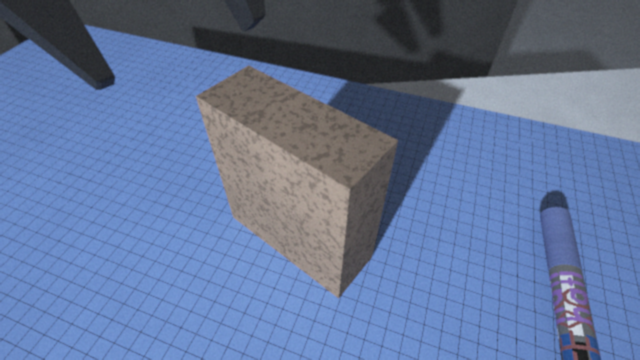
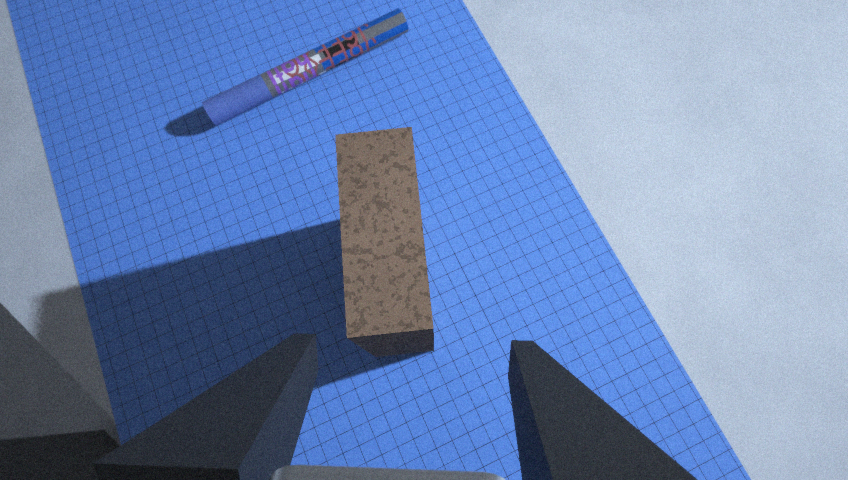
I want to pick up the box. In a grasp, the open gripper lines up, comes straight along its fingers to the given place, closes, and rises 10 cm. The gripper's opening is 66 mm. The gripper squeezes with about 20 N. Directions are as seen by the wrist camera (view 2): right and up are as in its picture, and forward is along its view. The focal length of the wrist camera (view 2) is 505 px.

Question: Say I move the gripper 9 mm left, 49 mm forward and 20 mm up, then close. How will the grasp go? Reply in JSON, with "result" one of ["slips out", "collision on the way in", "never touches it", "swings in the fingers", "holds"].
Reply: {"result": "holds"}

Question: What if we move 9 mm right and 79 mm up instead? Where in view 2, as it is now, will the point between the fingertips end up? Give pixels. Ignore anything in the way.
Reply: (437, 124)

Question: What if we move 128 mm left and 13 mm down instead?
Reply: (39, 391)

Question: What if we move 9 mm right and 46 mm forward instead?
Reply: (435, 330)

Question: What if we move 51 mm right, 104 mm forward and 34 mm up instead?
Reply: (509, 248)

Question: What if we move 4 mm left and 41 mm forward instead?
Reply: (404, 332)

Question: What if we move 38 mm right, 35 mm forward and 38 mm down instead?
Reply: (507, 428)

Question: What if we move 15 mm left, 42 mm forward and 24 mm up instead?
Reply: (379, 275)

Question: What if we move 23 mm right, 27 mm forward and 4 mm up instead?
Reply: (472, 330)
